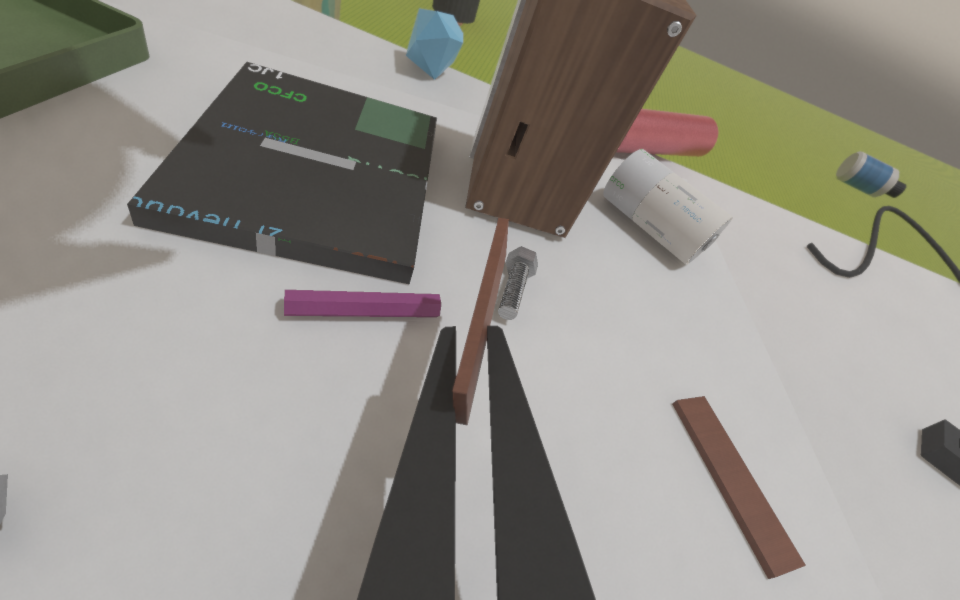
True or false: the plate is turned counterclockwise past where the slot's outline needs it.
True

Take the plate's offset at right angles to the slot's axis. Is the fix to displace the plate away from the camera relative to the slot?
Yes

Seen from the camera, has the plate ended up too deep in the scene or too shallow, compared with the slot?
Too shallow

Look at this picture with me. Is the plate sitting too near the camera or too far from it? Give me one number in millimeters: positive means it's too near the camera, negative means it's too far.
+1.5 mm

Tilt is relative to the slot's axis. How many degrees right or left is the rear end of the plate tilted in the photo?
6° left.

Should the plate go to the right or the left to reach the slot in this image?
The right

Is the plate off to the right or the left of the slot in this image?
The left
